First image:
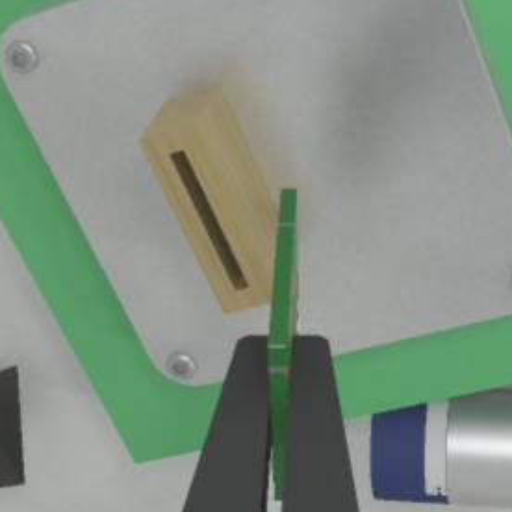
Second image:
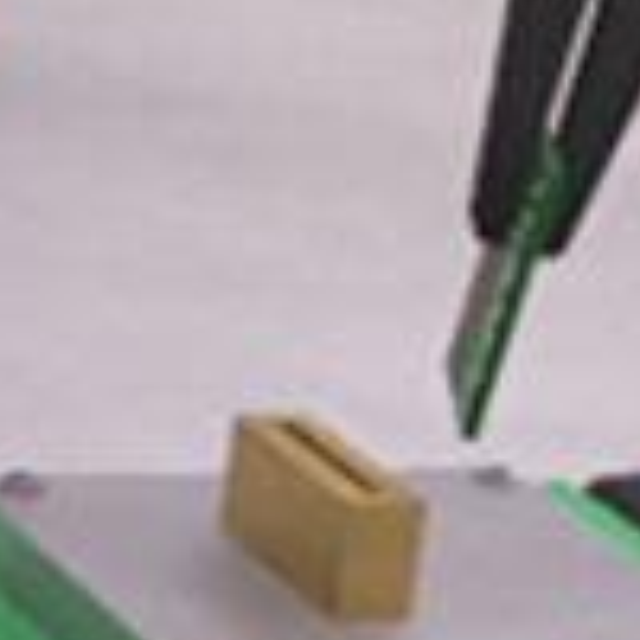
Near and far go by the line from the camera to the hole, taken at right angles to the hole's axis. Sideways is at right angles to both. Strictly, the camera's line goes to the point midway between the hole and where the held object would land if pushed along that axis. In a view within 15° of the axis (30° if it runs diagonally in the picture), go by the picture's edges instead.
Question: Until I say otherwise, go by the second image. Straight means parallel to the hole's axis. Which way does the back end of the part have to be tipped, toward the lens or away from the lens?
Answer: Away from the lens
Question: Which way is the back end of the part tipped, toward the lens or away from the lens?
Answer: Toward the lens
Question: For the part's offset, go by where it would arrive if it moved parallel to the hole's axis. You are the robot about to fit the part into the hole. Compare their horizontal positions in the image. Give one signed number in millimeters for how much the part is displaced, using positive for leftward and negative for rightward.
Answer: -13.7 mm
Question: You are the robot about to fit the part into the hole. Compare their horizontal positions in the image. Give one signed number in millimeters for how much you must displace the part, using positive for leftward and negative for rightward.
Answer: +13.7 mm
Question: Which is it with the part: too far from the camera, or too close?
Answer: Too far from the camera, 1.5 mm.
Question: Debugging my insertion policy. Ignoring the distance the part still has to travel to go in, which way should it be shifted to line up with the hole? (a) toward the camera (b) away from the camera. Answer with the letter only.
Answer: a
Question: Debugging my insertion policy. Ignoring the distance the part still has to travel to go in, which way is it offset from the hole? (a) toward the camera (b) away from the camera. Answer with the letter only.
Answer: b
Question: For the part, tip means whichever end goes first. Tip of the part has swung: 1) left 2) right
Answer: 1
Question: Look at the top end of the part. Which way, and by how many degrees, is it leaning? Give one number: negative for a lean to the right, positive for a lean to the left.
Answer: -10°
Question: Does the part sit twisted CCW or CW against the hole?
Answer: It sits twisted 22° CW.
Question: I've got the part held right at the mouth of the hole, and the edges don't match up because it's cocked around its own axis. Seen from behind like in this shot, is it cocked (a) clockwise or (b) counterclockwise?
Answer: a
